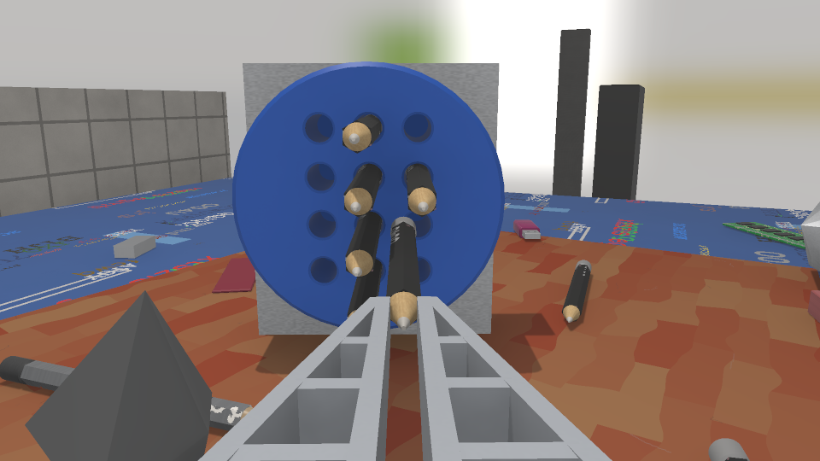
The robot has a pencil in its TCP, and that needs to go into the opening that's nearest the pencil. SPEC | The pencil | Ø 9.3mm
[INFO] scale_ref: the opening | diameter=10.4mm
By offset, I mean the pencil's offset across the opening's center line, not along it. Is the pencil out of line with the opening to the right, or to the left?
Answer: left
